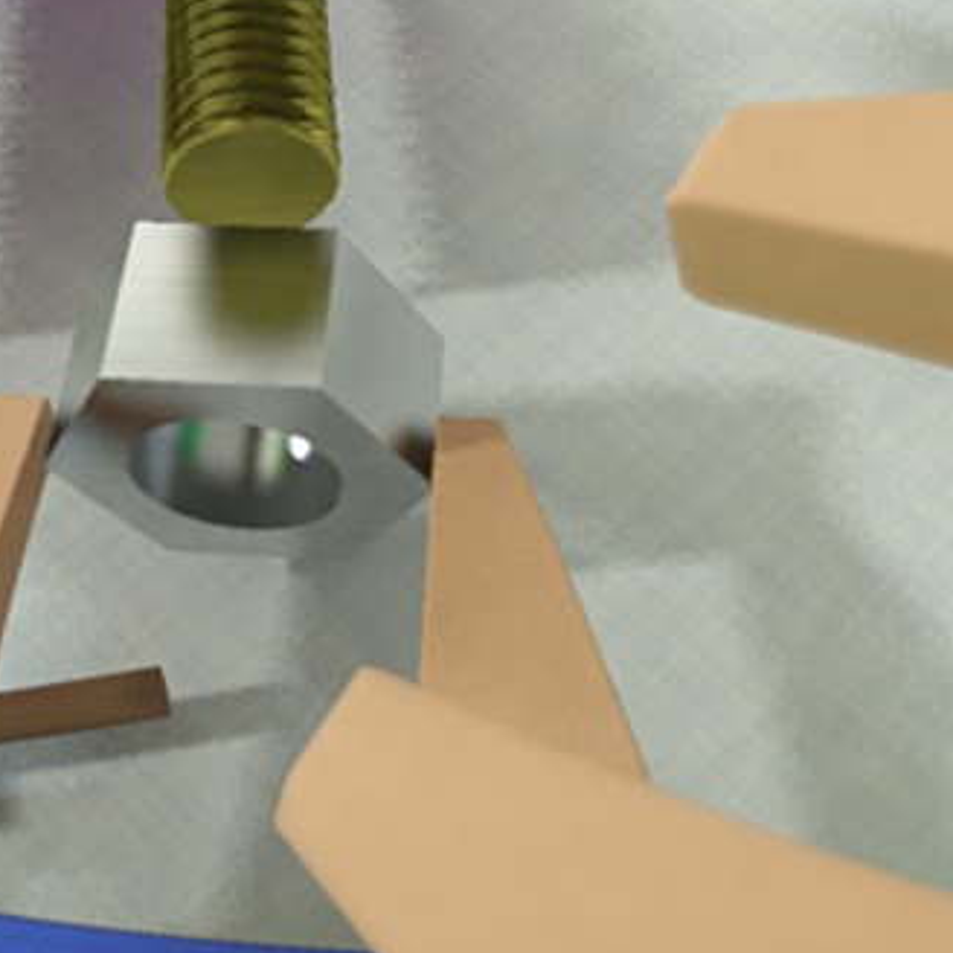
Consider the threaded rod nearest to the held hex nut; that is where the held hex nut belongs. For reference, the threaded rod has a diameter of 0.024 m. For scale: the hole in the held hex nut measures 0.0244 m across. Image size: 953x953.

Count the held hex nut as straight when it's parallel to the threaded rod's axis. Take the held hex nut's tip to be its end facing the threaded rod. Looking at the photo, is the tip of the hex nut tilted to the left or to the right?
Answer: To the right.
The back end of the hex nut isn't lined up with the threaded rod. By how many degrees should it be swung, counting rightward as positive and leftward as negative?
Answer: +10°
